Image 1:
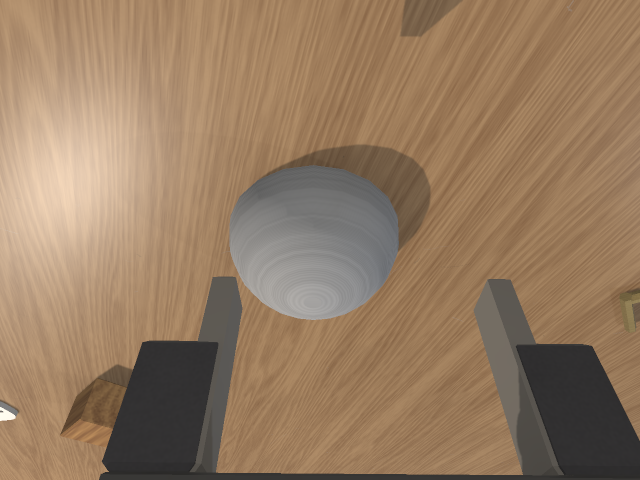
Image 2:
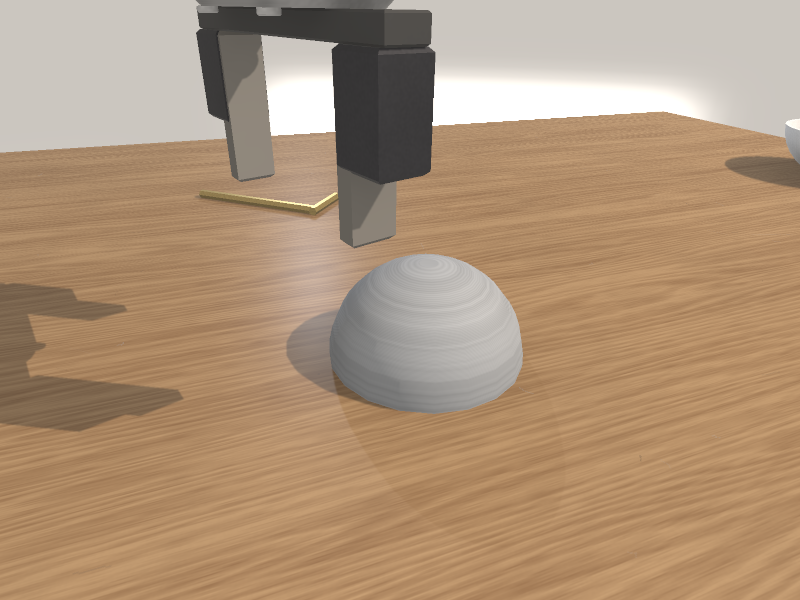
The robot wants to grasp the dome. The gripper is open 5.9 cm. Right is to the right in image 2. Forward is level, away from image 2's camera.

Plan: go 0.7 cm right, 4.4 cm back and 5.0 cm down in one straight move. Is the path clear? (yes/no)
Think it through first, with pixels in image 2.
Path of the gripper's tip: (302, 204) to (316, 452)
Height above the table: 5.8 cm to 0.8 cm
Nothing is in the way.
Answer: yes
